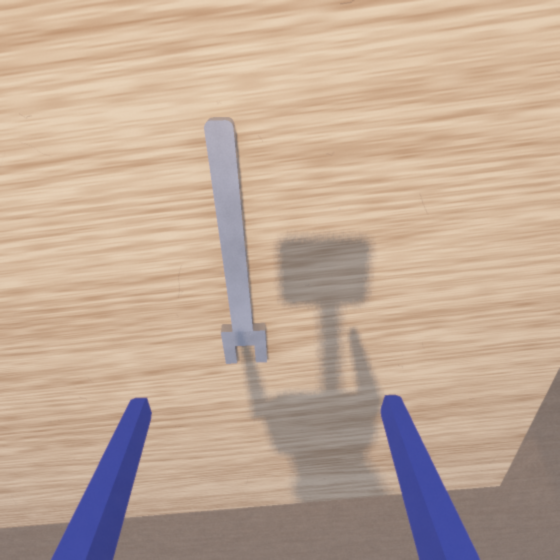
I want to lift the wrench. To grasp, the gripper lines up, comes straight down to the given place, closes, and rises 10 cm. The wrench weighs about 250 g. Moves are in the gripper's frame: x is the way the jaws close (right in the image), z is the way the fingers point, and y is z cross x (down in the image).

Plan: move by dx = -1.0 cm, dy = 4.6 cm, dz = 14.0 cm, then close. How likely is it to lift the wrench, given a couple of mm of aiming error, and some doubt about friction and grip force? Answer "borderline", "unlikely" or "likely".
likely

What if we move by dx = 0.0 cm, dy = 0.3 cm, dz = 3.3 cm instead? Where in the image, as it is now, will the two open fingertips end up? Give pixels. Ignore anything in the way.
(173, 337) and (359, 336)

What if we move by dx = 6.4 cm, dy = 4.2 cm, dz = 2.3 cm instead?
(326, 417) and (491, 415)

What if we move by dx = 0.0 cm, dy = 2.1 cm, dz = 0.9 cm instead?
(167, 419) and (365, 416)

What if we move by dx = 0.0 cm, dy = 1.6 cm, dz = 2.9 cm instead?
(176, 368) and (356, 367)
